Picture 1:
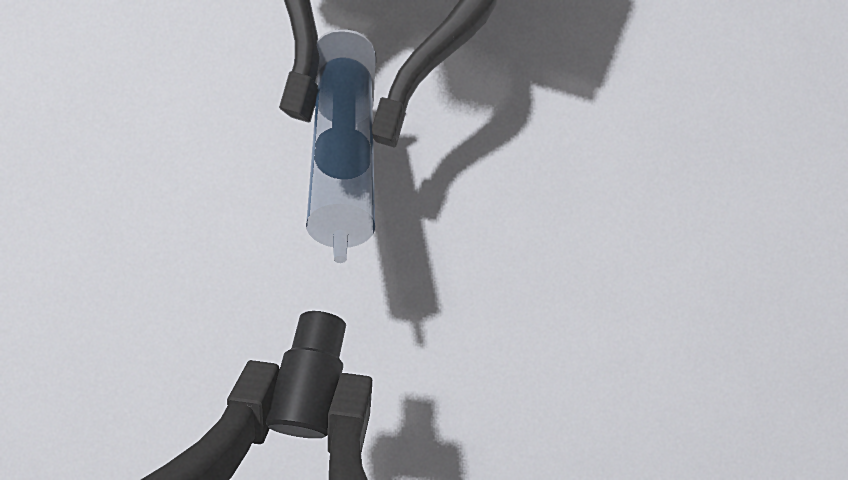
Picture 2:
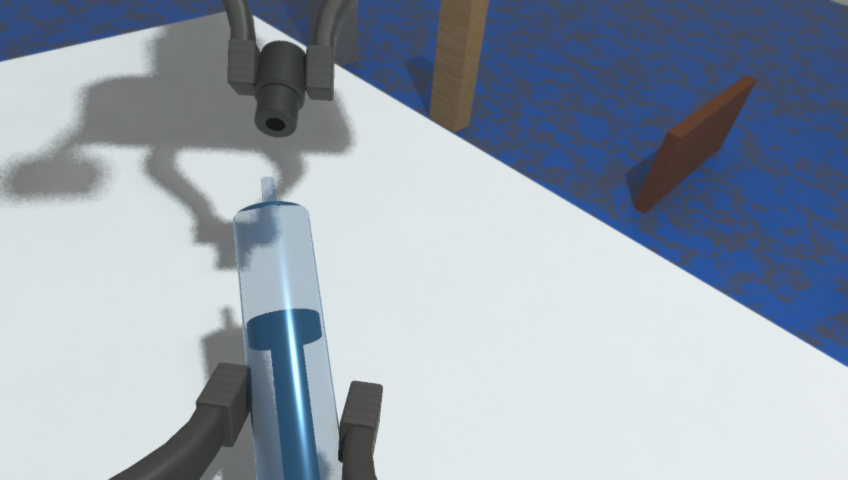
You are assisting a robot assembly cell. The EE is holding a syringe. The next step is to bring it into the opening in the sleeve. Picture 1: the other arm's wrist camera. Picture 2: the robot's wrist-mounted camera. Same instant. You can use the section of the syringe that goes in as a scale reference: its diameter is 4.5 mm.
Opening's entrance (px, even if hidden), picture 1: (323, 319)
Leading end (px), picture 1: (340, 259)
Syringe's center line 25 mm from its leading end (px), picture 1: (341, 197)
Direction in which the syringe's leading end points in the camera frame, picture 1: [0.08, 0.79, -0.61]
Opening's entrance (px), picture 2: (275, 124)
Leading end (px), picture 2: (267, 179)
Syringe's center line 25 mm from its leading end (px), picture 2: (276, 257)
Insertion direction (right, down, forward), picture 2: [-0.03, -0.87, 0.49]
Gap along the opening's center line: 20 mm
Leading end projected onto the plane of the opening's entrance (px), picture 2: (274, 127)
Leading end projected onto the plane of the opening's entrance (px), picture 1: (325, 322)

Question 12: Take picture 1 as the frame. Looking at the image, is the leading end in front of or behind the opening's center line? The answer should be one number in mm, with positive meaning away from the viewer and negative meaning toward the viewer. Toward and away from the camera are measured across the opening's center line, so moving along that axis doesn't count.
1

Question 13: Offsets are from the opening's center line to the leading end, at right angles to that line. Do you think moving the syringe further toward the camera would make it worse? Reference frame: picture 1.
No

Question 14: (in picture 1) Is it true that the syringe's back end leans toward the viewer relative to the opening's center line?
No

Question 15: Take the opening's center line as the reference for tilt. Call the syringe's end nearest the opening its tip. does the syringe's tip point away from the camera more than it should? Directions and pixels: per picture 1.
no

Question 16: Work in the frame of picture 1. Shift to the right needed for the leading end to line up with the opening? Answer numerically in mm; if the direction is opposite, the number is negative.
-1

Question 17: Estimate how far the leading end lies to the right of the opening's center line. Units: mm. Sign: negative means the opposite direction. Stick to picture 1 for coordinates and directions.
1

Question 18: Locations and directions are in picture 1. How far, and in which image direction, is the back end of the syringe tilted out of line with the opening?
9.1° to the left

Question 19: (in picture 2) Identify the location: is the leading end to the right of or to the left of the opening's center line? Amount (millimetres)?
0 mm
